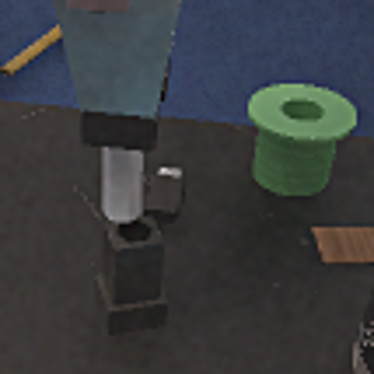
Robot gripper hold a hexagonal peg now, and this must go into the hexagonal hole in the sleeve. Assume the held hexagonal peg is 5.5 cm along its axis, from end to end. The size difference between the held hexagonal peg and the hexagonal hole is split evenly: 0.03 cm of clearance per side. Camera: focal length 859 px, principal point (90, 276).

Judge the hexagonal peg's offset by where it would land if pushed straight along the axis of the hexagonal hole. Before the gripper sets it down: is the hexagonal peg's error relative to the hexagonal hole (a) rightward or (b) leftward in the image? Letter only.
b
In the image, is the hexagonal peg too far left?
Yes
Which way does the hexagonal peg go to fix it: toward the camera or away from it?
Away from the camera, 4.2 mm.
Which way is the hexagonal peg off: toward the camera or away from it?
Toward the camera, 4.2 mm.
